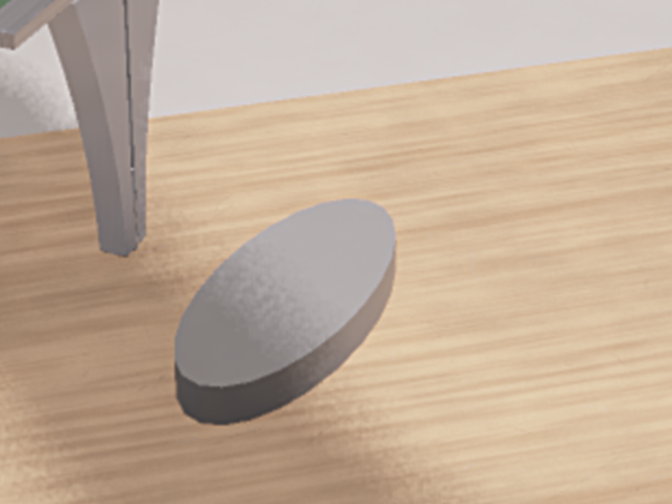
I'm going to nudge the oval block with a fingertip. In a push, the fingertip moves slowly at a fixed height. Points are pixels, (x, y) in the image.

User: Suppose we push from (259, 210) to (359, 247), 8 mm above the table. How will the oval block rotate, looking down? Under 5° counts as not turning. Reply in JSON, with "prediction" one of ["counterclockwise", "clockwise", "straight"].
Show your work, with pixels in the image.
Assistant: In the image, it goes mostly right.
The center of mass is at (289, 305).
The push's line passes above the center of mass.
Pushing right, above the center of mass, turns it clockwise.
Answer: {"prediction": "clockwise"}
